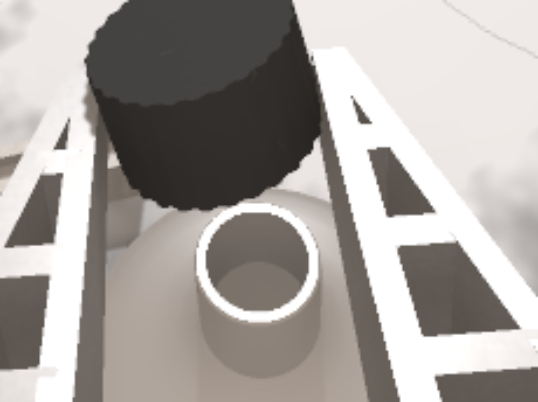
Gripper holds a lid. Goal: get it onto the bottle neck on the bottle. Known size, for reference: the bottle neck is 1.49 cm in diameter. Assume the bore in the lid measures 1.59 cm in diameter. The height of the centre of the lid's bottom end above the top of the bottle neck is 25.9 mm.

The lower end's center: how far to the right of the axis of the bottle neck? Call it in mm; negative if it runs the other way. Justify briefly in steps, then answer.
Lower end at (220, 128), bottle neck at (257, 259)
Gap along the axis ≈ 25.9 mm
Pushed straight on, it lands at (231, 274)
Its miss has a component of 26.3 px to the left
Scale that way ≈ 8.55 px/mm
Offset = 26.3 / 8.55 = 3.1 mm
So: -3.1
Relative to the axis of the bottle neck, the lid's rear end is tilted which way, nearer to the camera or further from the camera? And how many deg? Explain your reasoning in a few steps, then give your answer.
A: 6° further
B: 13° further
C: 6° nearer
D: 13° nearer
Lower end at (220, 128)
10 mm back along its center line: (194, 48)
If it were straight, that would be at (215, 61)
The difference has a component of 18.2 px further from the camera
At about 8.01 px/mm, that's 18.2 / 8.01 = 2.3 mm
Its rear end leans asin(2.3 / 10) = 13° that way, so its lower end points nearer to the camera
So: B
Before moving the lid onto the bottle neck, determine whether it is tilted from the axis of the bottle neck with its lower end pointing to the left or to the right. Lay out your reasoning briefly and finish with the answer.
Lower end at (220, 128)
10 mm back along its center line: (194, 48)
If it were straight, that would be at (215, 61)
The difference has a component of 21.7 px to the left
At about 10.11 px/mm, that's 21.7 / 10.11 = 2.1 mm
Its rear end leans asin(2.1 / 10) = 12° that way, so its lower end points to the right
So: Right
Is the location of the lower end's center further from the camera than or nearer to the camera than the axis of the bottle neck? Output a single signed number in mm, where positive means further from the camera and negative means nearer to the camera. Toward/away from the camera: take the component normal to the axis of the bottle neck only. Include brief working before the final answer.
Lower end at (220, 128), bottle neck at (257, 259)
Gap along the axis ≈ 25.9 mm
Pushed straight on, it lands at (231, 274)
Its miss has a component of 13.8 px nearer to the camera
Scale that way ≈ 8.4 px/mm
Offset = 13.8 / 8.4 = 1.6 mm
So: -1.6
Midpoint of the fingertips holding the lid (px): (208, 85)
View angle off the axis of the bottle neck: 31°
